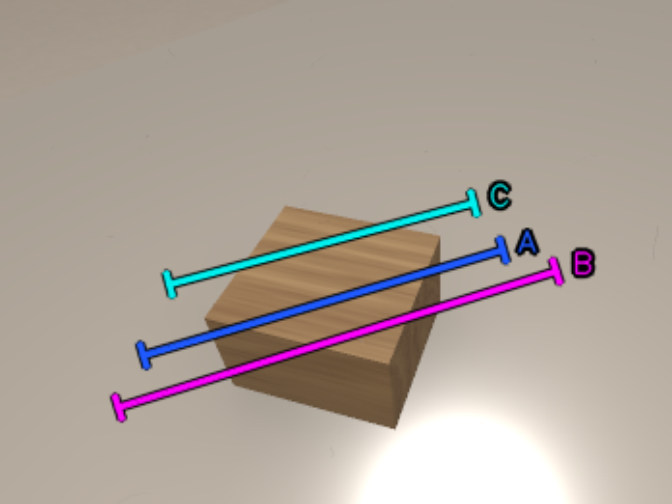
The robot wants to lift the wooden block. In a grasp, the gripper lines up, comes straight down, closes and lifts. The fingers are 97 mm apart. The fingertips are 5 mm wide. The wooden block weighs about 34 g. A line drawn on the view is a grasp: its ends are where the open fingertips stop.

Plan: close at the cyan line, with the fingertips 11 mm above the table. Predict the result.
A finger catches its edge, and pushes it aside.
